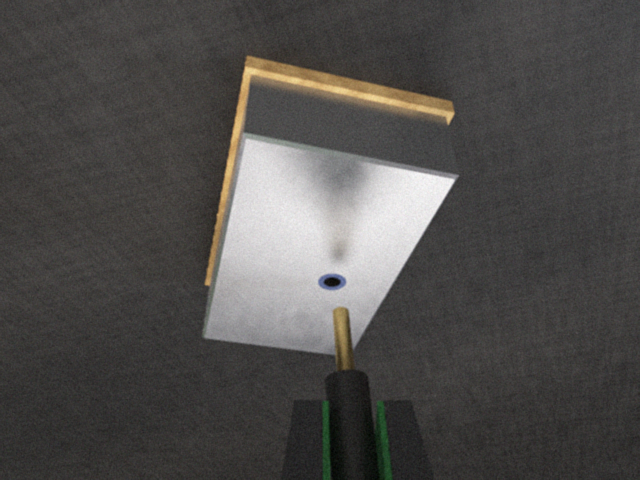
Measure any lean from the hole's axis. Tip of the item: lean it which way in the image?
Right

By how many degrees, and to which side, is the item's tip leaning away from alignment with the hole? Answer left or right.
3 degrees, left

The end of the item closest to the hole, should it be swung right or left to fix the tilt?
It should be swung right.

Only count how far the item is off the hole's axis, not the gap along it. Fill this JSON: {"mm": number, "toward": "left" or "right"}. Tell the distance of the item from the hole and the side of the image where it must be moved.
{"mm": 1.9, "toward": "left"}
